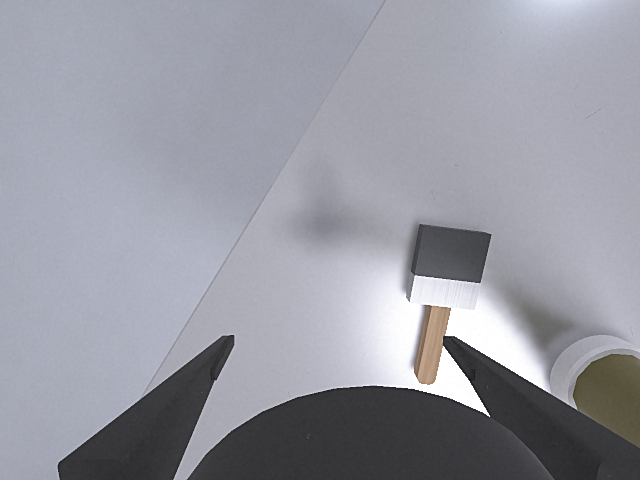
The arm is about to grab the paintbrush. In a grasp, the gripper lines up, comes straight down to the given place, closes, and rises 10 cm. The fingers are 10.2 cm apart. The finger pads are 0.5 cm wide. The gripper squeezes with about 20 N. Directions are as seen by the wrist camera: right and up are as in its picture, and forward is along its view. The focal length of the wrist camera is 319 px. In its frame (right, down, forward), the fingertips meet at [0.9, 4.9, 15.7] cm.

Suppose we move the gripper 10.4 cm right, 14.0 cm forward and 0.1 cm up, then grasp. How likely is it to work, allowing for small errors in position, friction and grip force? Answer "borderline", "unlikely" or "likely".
likely

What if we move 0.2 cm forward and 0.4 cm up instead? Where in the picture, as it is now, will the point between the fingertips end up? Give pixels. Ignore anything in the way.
[338, 330]

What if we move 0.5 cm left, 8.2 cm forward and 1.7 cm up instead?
[325, 282]

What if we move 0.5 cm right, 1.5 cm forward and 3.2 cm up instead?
[346, 271]

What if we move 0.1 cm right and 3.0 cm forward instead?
[336, 323]
